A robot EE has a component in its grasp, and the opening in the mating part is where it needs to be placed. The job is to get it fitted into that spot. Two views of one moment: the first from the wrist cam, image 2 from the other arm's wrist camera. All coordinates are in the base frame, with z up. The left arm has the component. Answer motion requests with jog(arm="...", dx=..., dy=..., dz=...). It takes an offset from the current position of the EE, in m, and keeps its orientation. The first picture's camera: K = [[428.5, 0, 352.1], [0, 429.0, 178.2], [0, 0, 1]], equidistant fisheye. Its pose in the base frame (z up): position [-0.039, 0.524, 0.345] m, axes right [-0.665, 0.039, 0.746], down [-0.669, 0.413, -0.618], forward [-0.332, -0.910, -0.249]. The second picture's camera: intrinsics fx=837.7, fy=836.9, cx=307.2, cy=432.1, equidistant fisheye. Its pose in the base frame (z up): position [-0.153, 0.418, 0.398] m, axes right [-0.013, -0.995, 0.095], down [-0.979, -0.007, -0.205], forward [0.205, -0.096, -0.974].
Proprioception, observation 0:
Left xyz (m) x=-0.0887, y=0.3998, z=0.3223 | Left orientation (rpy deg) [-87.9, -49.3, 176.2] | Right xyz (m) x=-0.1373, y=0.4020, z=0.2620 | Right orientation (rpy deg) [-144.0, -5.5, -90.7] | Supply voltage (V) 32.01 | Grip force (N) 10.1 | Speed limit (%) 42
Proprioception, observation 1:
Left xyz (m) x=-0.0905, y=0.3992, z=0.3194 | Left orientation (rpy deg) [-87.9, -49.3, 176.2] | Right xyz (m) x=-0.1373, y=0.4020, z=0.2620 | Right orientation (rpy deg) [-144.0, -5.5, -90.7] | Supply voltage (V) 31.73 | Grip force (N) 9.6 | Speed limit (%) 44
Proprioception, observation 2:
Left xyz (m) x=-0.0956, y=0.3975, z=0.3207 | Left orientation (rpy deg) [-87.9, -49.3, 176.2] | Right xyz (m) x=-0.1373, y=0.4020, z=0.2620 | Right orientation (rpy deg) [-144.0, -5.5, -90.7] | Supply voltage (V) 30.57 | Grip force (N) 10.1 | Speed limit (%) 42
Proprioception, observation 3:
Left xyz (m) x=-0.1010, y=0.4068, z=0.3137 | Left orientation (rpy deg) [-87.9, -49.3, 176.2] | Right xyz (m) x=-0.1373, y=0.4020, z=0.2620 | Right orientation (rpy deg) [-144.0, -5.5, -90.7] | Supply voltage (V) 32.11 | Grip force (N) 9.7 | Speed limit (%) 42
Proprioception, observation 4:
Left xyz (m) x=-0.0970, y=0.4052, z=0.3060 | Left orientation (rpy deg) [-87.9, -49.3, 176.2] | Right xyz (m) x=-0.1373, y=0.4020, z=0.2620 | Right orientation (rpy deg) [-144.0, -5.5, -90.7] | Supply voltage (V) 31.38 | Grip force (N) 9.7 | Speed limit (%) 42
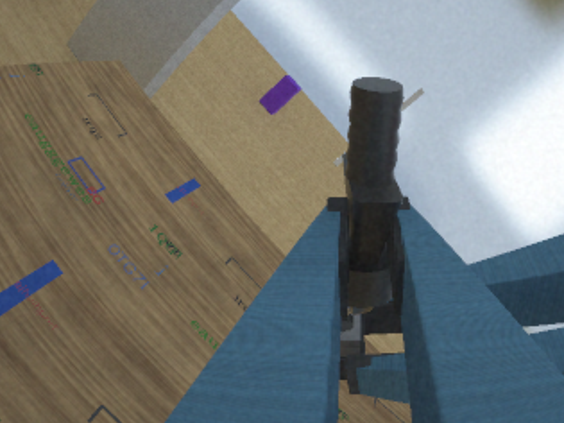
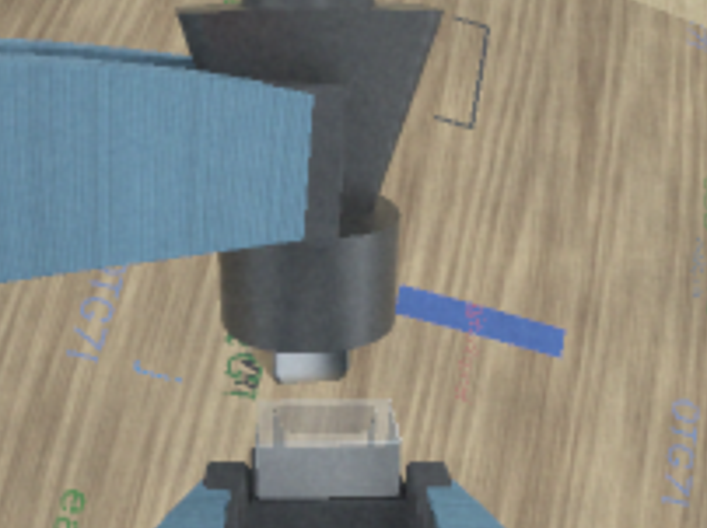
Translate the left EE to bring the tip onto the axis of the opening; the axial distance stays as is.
jog(arm="left", dx=0.0045, dy=-0.0036, dz=-0.0050)
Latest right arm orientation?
[-144.0, -5.5, -90.7]
